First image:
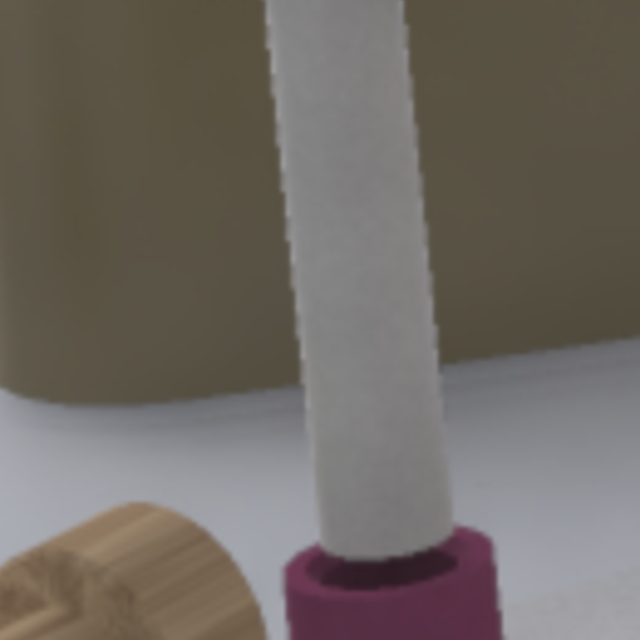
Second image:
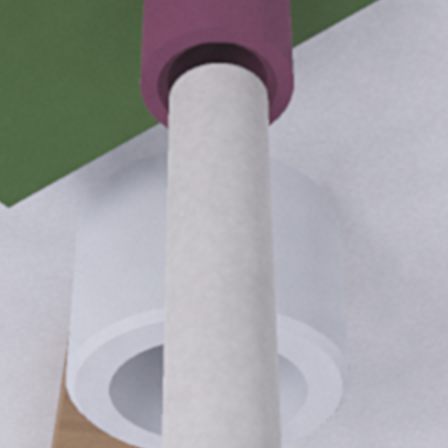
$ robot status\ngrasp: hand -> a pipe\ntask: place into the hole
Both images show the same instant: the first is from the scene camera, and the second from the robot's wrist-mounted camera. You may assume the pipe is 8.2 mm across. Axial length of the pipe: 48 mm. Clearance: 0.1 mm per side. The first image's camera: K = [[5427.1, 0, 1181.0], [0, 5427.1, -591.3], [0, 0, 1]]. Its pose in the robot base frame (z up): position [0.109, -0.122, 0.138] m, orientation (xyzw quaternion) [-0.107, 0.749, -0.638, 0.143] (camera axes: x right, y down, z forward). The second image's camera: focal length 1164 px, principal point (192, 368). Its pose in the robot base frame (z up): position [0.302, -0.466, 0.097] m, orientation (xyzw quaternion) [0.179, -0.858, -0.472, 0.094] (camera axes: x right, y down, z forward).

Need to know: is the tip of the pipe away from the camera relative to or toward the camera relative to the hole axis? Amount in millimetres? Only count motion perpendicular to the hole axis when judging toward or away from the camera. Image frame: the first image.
0.1 mm away

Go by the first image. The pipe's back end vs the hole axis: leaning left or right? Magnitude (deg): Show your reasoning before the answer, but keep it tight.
Tip at (387, 534)
30 mm back along its center line: (339, 60)
If it were straight, that would be at (338, 59)
The difference has a component of 1.0 px right
At about 16.78 px/mm, that's 1.0 / 16.78 = 0.1 mm
Its back end leans asin(0.1 / 30) = 0° that way
Final answer: 0°

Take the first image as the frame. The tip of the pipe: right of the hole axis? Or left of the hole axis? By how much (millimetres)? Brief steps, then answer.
Tip at (387, 534), hole at (388, 560)
Gap along the axis ≈ 1.6 mm
Pushed straight in, it lands at (390, 559)
Its miss has a component of 1.8 px right
Scale that way ≈ 16.55 px/mm
Offset = 1.8 / 16.55 = 0.1 mm
Final answer: 0.1 mm right

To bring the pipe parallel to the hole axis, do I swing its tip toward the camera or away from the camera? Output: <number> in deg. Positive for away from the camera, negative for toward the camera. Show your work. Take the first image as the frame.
If it were straight, the pipe would be seen about 71° from end-on
It's seen about 71° from end-on
Its back end leans 71 - 71 = 0°
Final answer: 0
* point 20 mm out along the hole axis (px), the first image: (355, 245)
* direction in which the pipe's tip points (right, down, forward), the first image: [0.07, 0.99, 0.15]
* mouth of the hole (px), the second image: (217, 87)
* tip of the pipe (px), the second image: (218, 100)
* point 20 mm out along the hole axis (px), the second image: (218, 278)
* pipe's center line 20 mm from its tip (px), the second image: (220, 295)
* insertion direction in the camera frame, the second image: [0.01, -0.84, 0.54]
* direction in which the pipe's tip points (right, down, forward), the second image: [0.01, -0.85, 0.53]
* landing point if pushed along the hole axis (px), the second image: (218, 86)

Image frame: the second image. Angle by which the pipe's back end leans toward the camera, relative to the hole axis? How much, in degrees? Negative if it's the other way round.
0

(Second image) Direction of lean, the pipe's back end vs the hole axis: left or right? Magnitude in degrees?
0°

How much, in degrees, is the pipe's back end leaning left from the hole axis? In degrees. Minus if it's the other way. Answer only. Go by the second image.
0

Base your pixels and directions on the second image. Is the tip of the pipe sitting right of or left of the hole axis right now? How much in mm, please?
0.1 mm right
